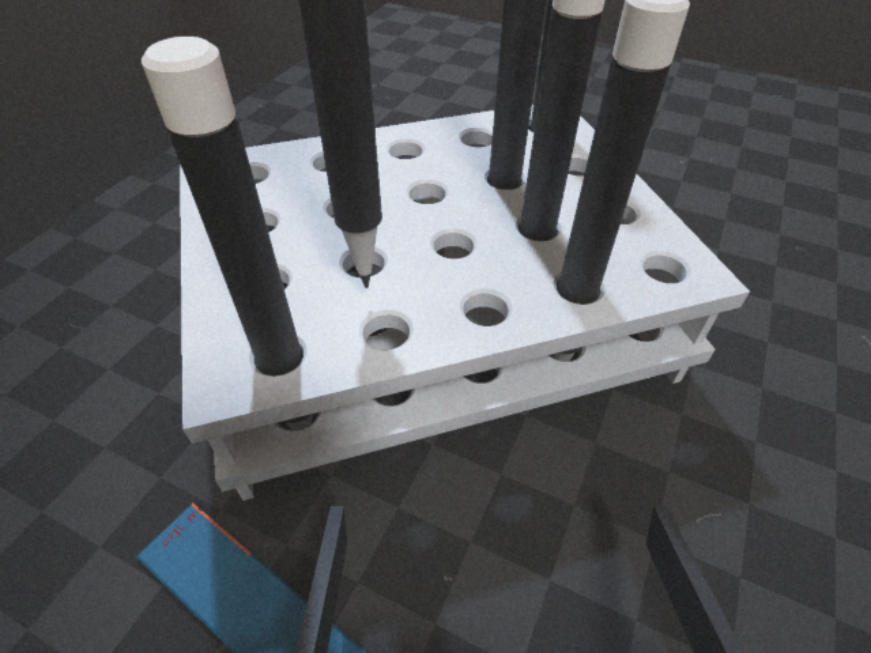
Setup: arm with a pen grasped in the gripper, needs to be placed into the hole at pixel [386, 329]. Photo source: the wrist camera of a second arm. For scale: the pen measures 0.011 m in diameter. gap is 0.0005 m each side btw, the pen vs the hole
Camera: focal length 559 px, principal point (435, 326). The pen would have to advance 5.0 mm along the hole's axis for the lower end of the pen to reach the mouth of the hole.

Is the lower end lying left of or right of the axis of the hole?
left

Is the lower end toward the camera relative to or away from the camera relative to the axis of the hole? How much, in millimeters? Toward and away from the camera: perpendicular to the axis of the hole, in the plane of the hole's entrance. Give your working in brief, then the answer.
Lower end at (366, 286), hole at (386, 329)
Gap along the axis ≈ 5.0 mm
Pushed straight in, it lands at (368, 300)
Its miss has a component of 30.7 px away from the camera
Scale that way ≈ 2.84 px/mm
Offset = 30.7 / 2.84 = 10.8 mm
=> away, 10.8 mm
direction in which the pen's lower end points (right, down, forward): [-0.01, 0.66, 0.75]
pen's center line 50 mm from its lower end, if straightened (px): (343, 98)
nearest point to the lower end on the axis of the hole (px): (384, 316)
